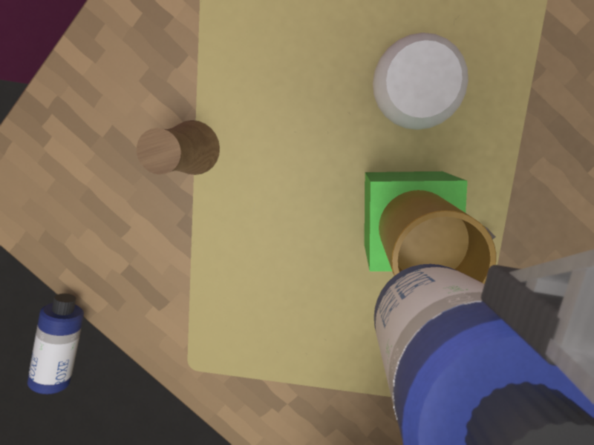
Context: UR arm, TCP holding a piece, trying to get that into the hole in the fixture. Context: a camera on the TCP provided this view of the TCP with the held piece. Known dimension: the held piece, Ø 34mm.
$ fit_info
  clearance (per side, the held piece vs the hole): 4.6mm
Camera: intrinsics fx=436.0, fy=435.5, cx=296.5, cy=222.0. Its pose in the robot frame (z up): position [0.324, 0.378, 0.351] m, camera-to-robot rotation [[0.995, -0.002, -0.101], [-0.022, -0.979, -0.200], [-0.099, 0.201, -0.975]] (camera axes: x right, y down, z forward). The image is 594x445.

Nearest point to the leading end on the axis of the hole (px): (500,332)
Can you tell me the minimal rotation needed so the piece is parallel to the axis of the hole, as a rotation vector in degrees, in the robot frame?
[11, 1, 0]
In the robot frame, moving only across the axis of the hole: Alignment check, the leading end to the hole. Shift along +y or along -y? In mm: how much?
-y, 4 mm
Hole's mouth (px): (443,260)
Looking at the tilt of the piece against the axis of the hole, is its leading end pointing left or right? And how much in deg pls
Right, 1 degree
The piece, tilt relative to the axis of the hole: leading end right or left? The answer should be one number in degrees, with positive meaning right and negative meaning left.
+1
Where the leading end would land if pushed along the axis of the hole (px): (397,251)
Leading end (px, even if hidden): (428,317)
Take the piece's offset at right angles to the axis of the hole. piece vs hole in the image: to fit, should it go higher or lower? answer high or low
low
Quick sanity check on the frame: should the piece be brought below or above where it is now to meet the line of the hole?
Below
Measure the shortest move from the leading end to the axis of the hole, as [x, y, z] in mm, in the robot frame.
[21.7, -4.4, 0.0]
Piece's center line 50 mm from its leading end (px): (475,376)
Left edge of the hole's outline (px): (397,259)
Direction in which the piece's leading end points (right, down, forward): [0.11, -0.02, 0.99]
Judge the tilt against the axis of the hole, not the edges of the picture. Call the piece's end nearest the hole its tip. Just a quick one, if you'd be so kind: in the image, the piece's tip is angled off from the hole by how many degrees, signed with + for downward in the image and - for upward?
+11°
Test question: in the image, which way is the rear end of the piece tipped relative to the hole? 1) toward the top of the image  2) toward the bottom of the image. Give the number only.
1
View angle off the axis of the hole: 21 degrees
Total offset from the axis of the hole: 22 mm
